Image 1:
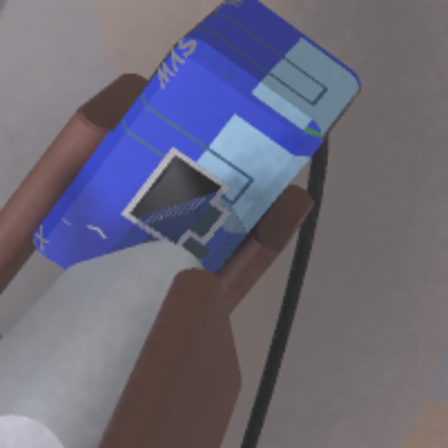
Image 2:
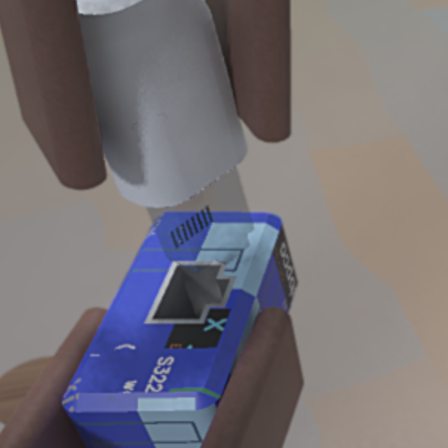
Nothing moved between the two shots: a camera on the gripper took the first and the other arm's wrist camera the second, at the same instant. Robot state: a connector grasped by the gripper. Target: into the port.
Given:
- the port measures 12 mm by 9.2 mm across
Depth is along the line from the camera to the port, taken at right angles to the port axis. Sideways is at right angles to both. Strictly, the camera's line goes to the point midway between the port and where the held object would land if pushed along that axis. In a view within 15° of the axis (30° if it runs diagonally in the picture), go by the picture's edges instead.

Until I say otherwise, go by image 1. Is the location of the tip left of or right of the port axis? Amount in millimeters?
3.8 mm right

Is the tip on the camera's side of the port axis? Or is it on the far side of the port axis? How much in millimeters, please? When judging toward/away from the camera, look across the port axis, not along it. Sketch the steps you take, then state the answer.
Image 1: tip at (196, 223), port at (175, 200)
Image 2: tip at (211, 244), port at (188, 291)
Let g be the gap along the axis, d the offset away from image 1's camera, and s the offset to the right in image 1
s ≈ 3.8 mm
In image 1 it looks 0.8 mm out along the axis: 0.64 g + 0.77 d - 0.01 s = 0.8
In image 2 it looks 5.9 mm out along the axis: 0.74 g - 0.58 d - 0.35 s = 5.9
Solving: g = 6.4 mm, d = -4.3 mm
=> 4.3 mm to the camera's side

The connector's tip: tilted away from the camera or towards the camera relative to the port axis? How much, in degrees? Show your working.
If it were straight, the connector would be seen about 40° from end-on
It's seen about 40° from end-on
Its back end leans 40 - 40 = 0°
=> 0 degrees

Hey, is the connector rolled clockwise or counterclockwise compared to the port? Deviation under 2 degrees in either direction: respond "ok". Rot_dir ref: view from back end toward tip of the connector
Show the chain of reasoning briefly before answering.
Across its tip, its midline runs from (178, 194) to (213, 251)
Matched to the port, that would run from (166, 202) to (226, 243)
So it's rolled about 30° clockwise
=> Clockwise
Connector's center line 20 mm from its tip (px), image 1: (119, 314)
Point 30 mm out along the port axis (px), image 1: (54, 335)
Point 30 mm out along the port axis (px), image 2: (129, 139)
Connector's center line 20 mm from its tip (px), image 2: (177, 143)
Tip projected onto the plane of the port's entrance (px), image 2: (221, 273)
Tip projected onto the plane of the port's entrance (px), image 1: (217, 197)
